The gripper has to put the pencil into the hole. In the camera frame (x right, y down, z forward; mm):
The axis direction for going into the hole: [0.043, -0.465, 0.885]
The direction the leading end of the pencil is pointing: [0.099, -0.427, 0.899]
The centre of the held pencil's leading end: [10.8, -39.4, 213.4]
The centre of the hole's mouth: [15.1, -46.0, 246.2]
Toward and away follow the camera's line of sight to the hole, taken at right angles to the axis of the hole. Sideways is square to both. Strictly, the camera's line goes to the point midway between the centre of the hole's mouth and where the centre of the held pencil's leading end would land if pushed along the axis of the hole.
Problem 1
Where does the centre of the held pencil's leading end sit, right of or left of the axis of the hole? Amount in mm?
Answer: 2.4 mm left

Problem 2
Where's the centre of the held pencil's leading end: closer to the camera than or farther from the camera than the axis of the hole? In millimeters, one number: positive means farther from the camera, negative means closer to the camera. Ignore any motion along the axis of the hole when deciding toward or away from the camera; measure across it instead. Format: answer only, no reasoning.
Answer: -9.5

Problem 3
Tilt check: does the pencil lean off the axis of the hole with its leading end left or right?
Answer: Right

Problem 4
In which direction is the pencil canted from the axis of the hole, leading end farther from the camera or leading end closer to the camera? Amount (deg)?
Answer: 2° farther
